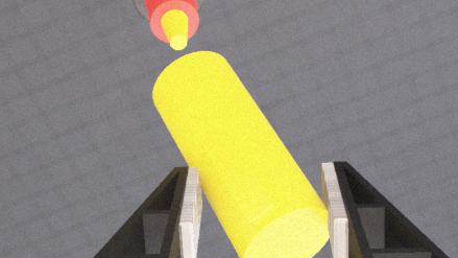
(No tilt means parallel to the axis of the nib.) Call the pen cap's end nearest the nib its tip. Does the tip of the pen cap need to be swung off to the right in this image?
Yes.

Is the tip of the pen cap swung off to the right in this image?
No.

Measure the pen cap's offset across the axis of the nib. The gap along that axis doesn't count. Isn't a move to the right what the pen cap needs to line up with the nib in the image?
No

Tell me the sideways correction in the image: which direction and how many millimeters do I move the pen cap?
Left, 1.1 mm

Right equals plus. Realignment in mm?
-1.1 mm

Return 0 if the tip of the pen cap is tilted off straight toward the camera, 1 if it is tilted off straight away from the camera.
0

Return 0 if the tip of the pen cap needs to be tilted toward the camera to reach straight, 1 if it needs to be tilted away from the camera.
1

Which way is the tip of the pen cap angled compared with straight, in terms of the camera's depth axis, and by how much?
Toward the camera, 13.1°

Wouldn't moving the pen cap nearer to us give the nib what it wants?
No
